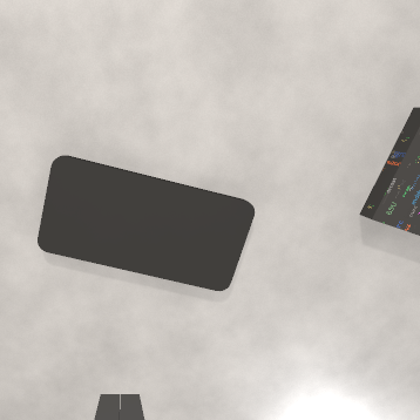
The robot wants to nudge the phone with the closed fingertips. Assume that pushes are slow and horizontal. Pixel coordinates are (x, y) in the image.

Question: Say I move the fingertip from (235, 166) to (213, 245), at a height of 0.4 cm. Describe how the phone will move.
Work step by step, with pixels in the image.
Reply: In the image, it goes mostly down.
The center of mass is at (145, 225).
The push's line passes right of the center of mass.
Pushing down, right of the center of mass, turns it clockwise.
Answer: It slides, and turns clockwise by about 25° (seen from above).
